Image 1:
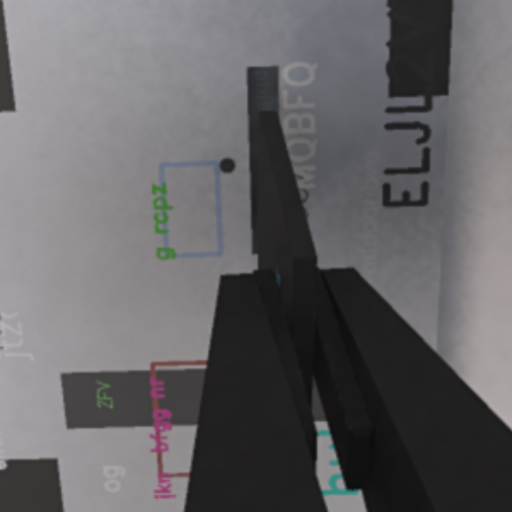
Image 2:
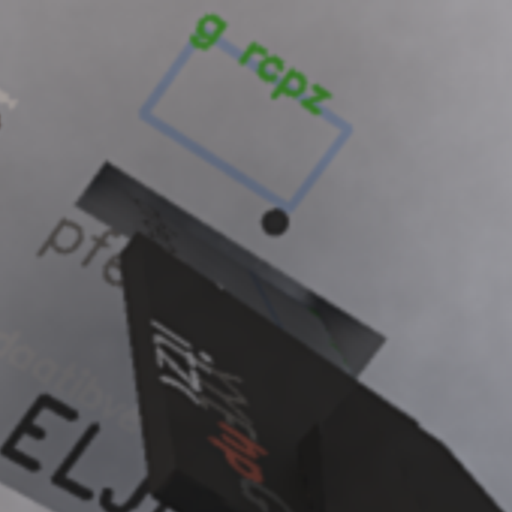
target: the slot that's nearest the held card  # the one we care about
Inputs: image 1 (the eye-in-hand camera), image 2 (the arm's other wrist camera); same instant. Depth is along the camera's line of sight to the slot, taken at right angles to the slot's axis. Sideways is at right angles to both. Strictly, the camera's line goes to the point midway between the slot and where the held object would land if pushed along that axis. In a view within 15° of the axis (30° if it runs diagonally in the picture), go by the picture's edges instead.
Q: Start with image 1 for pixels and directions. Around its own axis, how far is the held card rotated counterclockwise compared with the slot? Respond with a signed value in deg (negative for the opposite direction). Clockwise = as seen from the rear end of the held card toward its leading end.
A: -1.4
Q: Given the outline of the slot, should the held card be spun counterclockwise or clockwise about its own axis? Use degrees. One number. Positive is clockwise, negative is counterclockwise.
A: -1.4
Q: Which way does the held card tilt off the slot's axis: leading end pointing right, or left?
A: left
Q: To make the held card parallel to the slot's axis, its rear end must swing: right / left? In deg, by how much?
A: left, 3.3°
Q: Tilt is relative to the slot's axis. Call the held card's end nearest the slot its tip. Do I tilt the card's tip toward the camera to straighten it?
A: No.
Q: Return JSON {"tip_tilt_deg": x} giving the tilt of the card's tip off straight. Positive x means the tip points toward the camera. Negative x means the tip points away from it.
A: {"tip_tilt_deg": 3.9}
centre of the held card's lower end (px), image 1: (266, 204)
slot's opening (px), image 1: (264, 163)
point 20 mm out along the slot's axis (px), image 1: (271, 233)
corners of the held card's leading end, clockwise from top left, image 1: (258, 110), (276, 110), (274, 290), (257, 291)
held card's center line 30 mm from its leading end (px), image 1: (299, 357)
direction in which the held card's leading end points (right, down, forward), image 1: [-0.05, -0.46, 0.89]
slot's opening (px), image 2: (235, 273)
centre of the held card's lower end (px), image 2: (271, 338)
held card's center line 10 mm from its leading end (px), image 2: (291, 407)
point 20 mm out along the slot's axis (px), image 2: (297, 393)
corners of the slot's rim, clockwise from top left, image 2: (105, 160), (388, 338), (356, 379), (73, 205)
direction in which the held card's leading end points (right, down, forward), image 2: [-0.08, -0.40, 0.91]
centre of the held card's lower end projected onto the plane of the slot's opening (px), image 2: (236, 270)
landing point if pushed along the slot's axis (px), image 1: (263, 164)
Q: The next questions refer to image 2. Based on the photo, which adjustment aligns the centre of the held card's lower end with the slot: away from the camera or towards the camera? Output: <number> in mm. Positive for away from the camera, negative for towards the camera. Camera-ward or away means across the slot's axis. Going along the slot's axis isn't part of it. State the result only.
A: 0.2
